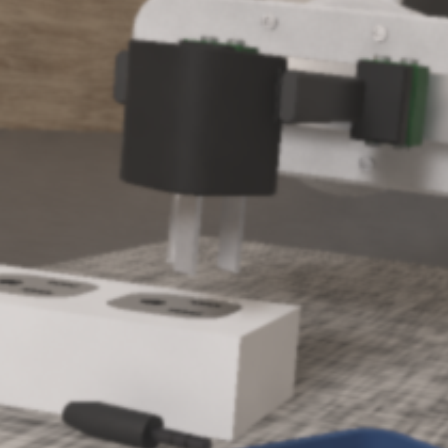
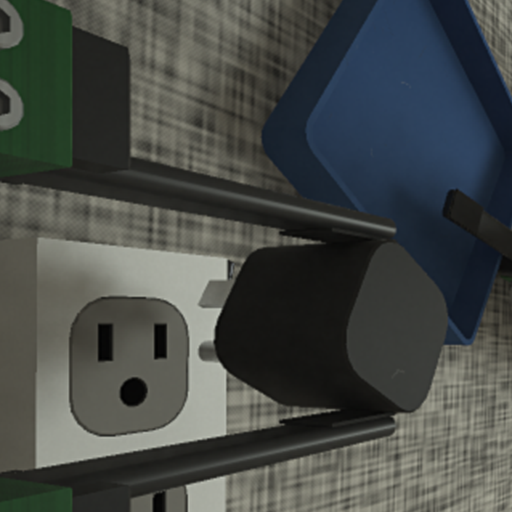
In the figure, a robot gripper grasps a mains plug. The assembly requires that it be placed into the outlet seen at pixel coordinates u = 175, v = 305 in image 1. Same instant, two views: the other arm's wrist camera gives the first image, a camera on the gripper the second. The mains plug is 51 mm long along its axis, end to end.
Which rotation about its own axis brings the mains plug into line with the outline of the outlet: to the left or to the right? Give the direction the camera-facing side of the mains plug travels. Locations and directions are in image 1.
right

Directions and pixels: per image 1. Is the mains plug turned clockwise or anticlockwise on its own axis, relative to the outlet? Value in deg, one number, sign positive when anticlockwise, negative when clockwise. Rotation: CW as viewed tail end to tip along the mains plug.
-29.0

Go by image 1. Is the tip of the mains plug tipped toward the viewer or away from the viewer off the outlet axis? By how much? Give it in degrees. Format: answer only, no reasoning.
away, 0.7°

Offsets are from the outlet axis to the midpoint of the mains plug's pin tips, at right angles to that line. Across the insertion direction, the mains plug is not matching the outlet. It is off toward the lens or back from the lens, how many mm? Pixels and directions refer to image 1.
Toward the lens, 13.6 mm.

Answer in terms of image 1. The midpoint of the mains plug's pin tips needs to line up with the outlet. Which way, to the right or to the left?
left

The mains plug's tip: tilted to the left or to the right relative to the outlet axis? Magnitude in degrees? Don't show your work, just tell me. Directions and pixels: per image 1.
left, 0.3°

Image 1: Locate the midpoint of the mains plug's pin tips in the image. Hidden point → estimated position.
x=192, y=268

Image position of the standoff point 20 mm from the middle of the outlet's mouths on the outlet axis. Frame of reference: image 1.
x=181, y=224

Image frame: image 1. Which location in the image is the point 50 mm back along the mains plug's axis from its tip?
x=209, y=50

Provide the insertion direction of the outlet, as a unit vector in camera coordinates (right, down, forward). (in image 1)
[-0.10, 0.98, 0.15]

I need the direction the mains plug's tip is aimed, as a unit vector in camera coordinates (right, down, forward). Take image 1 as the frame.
[-0.11, 0.98, 0.16]

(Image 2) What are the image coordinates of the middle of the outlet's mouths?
x=133, y=365

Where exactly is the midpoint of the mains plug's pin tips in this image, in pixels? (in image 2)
x=216, y=328

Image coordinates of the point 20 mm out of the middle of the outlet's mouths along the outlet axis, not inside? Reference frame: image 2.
x=198, y=368

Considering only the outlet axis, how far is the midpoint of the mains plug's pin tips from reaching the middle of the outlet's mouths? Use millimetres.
11.7 mm

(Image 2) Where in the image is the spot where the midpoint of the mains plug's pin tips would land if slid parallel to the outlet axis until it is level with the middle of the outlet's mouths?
x=180, y=327

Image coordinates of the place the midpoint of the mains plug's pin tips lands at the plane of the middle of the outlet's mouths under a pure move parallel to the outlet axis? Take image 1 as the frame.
x=189, y=317
